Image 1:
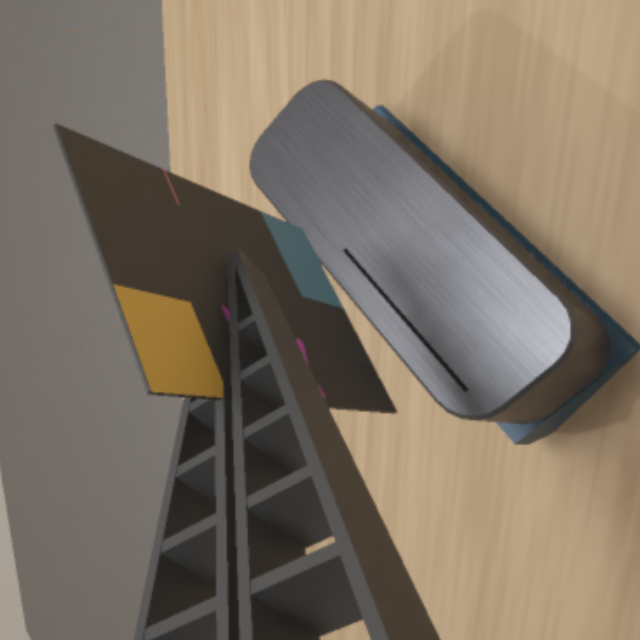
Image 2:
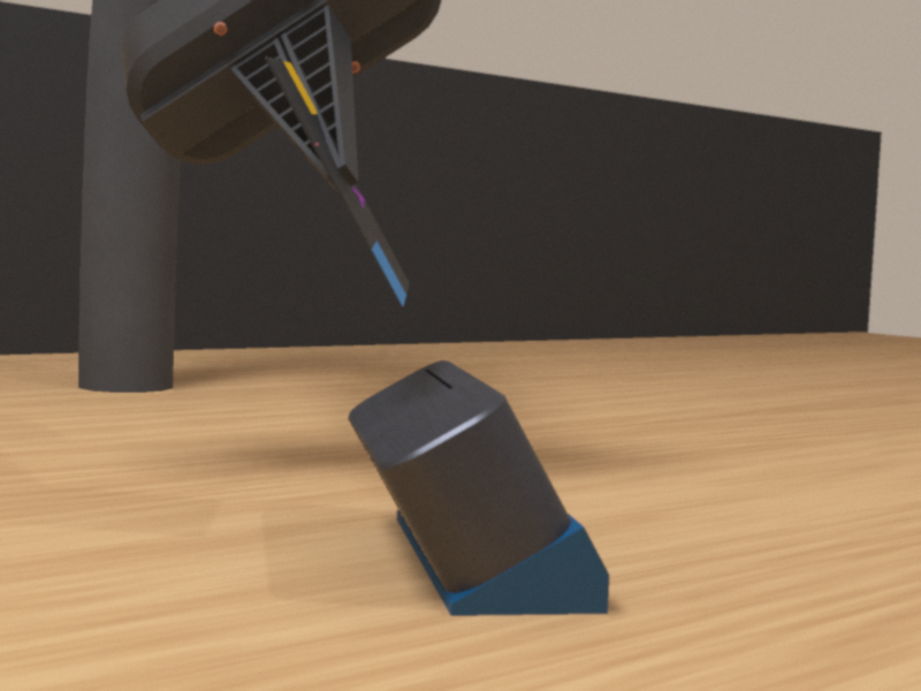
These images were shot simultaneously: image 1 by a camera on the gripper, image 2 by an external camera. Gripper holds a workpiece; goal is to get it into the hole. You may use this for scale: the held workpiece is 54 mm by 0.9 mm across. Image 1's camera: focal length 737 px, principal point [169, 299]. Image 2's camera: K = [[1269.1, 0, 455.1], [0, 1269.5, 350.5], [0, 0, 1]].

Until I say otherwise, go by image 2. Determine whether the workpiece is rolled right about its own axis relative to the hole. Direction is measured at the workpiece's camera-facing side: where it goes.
no
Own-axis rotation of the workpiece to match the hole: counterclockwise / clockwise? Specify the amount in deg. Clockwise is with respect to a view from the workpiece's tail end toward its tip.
11° counterclockwise
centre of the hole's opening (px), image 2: [438, 378]
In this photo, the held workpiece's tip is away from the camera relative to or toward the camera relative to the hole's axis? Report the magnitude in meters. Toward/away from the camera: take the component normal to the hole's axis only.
0.0023 m away
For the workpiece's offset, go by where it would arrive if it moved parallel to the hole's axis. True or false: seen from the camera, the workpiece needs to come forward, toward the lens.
True
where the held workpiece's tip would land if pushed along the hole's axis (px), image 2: [447, 372]
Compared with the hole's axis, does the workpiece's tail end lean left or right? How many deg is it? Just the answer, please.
0°
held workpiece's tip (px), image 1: [346, 315]
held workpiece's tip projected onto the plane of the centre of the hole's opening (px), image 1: [395, 329]
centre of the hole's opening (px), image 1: [401, 315]
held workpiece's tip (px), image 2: [405, 295]
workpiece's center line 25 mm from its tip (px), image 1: [293, 300]
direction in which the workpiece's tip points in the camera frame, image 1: [0.65, 0.15, 0.75]
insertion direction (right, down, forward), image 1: [0.65, 0.15, 0.75]
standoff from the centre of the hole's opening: 0.0293 m
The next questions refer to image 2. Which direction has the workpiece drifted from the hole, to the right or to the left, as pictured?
It has drifted to the right.
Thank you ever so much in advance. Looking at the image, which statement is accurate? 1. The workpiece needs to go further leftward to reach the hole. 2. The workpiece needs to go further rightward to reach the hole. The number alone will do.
1
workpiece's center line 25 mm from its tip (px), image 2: [369, 228]
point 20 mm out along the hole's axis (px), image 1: [369, 304]
